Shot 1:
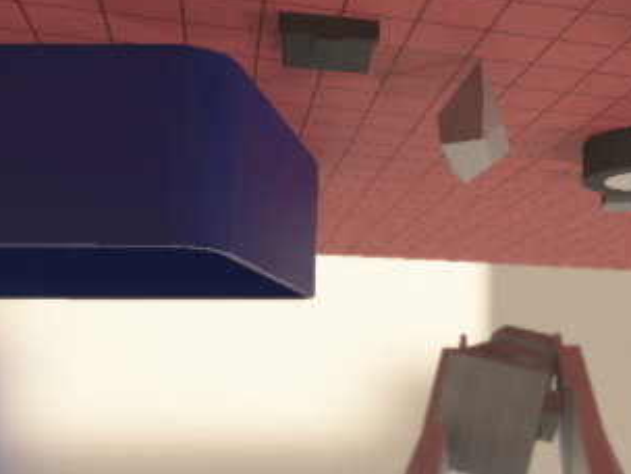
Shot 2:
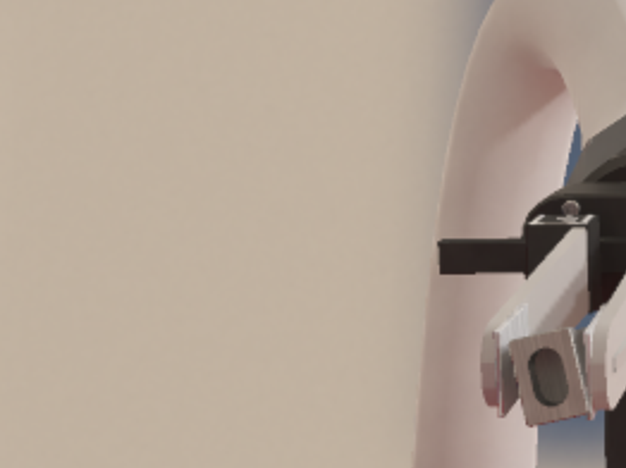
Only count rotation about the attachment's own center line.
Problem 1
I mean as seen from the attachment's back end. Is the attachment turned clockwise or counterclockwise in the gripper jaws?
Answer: Clockwise
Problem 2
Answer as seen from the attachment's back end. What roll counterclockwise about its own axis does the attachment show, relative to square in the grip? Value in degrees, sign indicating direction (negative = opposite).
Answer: -13
